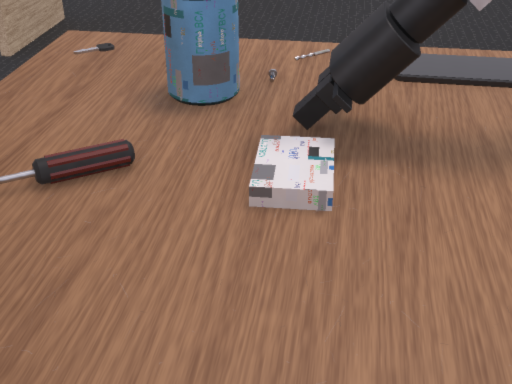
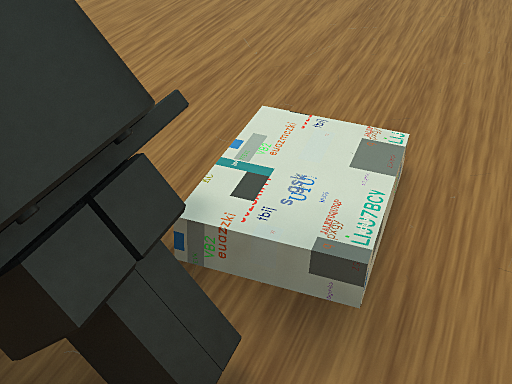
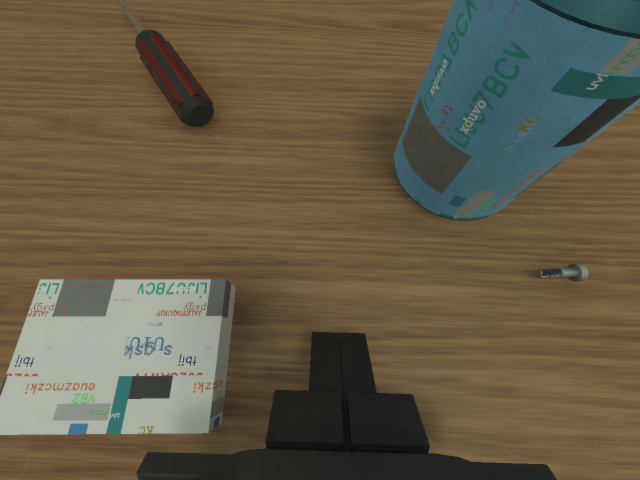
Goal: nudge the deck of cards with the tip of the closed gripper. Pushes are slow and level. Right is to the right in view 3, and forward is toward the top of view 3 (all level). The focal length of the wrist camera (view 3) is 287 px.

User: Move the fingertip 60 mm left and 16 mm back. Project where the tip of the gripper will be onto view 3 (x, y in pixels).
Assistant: (200, 387)

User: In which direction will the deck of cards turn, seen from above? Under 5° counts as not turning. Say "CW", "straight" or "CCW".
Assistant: CW
